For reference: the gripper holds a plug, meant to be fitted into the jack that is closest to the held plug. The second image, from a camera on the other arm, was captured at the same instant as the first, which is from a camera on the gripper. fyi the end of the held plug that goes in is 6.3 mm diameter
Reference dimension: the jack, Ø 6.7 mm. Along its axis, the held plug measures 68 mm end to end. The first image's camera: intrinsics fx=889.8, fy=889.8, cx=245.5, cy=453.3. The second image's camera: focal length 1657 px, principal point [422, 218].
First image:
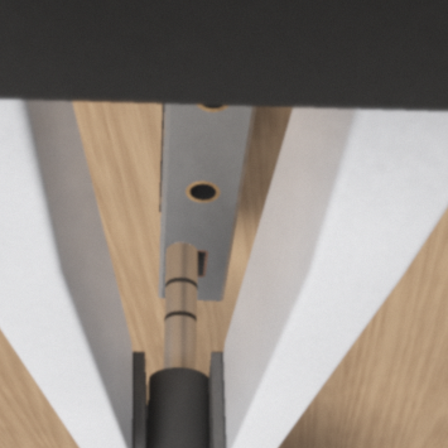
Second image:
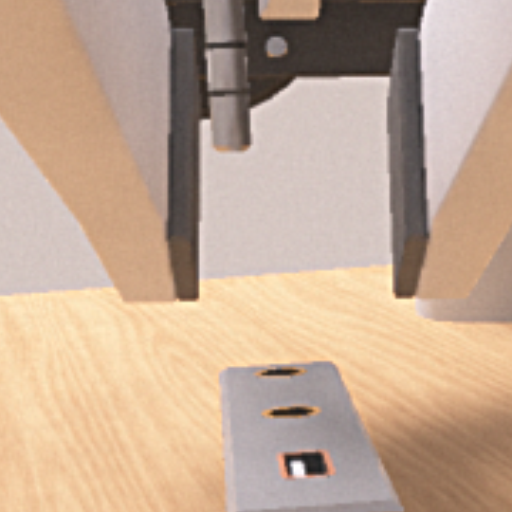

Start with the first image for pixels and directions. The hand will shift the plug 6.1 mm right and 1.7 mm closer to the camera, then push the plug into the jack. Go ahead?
Yes. It's already straight, so go ahead.
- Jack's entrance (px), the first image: [213, 97]
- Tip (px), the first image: [182, 247]
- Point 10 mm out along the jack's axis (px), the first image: [212, 135]
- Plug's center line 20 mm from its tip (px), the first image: [180, 334]
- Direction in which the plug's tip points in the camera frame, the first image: [-0.01, -0.93, 0.37]
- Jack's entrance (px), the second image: [280, 372]
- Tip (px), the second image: [232, 151]
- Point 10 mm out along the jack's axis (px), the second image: [277, 312]
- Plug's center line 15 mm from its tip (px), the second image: [226, 58]
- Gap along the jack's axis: 36.8 mm
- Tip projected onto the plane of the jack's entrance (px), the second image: [244, 377]
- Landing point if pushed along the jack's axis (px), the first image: [184, 102]

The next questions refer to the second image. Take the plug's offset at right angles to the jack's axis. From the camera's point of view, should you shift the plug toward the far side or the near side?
The far side

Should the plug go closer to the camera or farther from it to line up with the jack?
Farther
